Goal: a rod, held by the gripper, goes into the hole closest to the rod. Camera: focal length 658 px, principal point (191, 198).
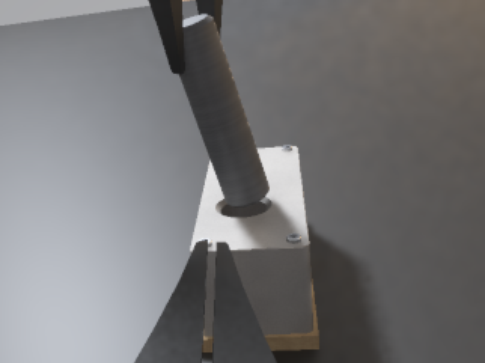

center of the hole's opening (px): (243, 205)
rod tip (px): (248, 197)
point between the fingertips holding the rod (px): (196, 66)
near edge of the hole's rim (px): (244, 215)
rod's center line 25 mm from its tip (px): (230, 145)
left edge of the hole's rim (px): (219, 207)
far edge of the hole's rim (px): (242, 195)
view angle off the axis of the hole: 66°
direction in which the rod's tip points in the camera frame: [0.33, 0.85, 0.40]
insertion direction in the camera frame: [0.12, 0.91, 0.40]
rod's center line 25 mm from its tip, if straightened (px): (243, 141)
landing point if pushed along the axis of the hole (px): (249, 201)
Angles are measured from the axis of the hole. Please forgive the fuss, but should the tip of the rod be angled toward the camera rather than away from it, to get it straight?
Yes
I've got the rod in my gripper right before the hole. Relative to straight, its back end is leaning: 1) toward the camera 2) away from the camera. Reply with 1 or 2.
1
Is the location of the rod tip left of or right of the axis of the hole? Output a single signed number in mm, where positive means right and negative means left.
2.5
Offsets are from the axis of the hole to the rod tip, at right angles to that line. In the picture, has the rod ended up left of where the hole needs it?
No
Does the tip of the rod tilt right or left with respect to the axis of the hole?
right
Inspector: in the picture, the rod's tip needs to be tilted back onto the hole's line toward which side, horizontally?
Left
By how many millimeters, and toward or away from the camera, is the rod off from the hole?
3.3 mm away from the camera.
